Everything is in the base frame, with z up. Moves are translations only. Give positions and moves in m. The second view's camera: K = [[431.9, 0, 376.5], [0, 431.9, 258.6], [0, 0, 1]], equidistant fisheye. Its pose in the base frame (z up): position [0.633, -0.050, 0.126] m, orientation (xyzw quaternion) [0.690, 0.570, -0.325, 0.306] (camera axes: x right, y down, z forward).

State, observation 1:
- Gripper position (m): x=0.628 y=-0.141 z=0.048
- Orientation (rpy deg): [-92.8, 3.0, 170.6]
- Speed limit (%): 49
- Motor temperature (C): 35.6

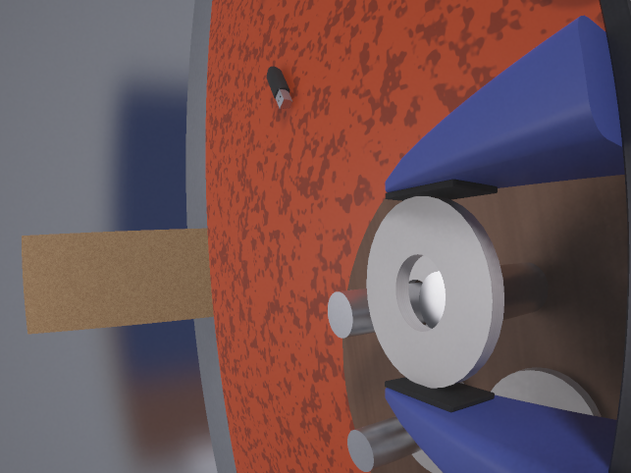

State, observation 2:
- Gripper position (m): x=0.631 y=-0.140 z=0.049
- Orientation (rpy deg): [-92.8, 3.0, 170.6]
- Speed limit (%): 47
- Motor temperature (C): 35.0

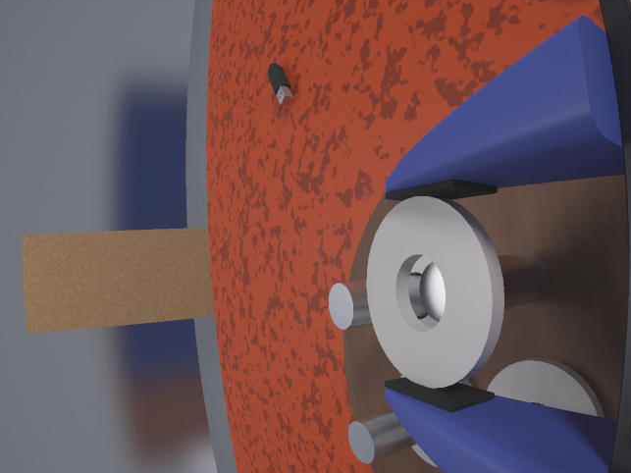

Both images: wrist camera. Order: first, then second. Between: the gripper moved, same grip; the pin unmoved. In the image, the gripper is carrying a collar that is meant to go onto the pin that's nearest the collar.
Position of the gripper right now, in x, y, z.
x=0.631 y=-0.140 z=0.049
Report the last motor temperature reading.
35.0 C
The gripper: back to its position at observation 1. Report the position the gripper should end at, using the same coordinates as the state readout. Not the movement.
x=0.628 y=-0.141 z=0.048
